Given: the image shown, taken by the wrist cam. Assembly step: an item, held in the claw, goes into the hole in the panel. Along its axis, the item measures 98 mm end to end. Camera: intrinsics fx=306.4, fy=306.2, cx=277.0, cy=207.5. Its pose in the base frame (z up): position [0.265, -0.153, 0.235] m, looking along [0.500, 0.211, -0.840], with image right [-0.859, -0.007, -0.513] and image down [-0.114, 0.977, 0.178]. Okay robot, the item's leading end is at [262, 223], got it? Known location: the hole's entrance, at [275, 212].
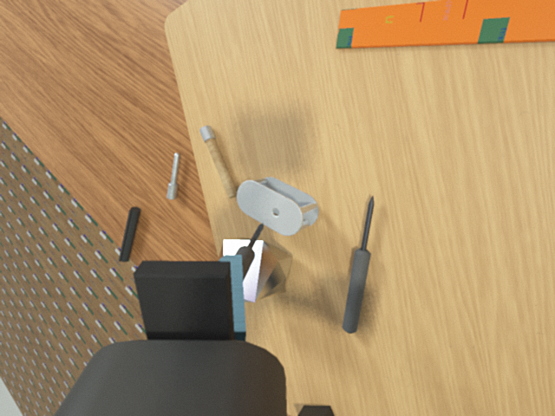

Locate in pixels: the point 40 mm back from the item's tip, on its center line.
[245, 255]
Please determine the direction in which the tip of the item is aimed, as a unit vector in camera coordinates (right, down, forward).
[0.19, -0.38, 0.90]
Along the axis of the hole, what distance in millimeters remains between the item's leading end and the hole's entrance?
9 mm
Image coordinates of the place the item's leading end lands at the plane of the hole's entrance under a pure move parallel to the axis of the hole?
[270, 220]
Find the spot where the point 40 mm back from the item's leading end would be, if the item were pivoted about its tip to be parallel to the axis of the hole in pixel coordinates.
[222, 239]
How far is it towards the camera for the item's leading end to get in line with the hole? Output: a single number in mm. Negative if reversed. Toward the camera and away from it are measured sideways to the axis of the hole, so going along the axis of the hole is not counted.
6
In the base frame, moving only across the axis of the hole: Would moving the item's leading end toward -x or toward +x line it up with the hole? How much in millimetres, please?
-x, 4 mm
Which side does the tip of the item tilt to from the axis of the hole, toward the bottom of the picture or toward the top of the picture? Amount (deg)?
up, 18 deg
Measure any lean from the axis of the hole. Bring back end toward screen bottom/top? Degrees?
Toward screen top, 18°
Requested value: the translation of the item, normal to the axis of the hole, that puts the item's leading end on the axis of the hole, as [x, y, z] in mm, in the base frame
[-4.1, -5.9, 0.0]
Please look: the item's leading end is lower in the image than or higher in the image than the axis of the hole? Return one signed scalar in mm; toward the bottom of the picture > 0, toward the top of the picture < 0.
4
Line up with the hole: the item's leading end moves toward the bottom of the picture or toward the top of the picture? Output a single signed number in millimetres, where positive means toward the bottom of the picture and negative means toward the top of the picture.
-4
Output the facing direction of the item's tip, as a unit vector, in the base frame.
[0.33, -0.18, -0.92]
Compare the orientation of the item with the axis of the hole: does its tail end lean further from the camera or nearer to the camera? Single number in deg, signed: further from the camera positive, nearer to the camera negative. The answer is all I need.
-14
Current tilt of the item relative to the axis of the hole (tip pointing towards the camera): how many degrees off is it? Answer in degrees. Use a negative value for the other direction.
-14
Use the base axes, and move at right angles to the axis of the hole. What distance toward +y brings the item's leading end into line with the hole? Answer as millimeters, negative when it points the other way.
-6
